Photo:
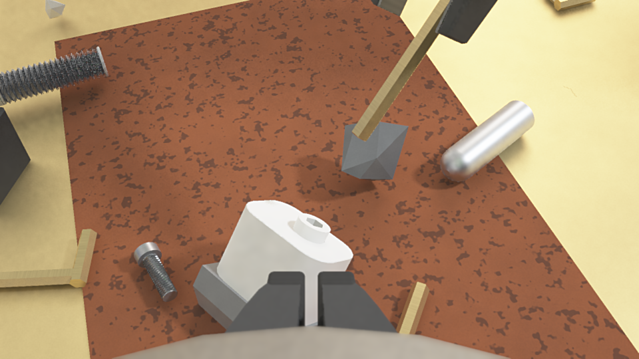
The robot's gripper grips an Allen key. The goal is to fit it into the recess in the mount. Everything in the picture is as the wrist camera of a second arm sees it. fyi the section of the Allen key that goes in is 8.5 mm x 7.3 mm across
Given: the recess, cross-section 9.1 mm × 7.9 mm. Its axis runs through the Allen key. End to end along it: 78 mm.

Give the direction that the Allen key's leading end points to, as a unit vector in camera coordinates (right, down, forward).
[-0.53, 0.79, 0.31]

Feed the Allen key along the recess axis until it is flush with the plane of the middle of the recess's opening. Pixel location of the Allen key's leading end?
(316, 222)

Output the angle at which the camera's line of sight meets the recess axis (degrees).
71 degrees

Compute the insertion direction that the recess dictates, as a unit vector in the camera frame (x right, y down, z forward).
[-0.42, 0.86, 0.27]

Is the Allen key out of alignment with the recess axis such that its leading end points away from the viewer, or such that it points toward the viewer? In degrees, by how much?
Away, 2 degrees

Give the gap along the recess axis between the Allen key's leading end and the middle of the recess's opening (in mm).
43.3 mm

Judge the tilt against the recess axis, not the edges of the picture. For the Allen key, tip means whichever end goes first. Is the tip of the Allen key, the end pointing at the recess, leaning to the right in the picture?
No

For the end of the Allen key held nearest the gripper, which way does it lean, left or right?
right

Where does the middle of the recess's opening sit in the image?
(314, 222)

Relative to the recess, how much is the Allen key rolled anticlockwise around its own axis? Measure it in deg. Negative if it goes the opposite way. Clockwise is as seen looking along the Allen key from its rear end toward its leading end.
-8

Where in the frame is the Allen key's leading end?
(359, 136)

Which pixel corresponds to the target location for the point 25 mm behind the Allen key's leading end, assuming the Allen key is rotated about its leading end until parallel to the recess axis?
(385, 83)

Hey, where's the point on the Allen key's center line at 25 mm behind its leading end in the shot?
(392, 87)
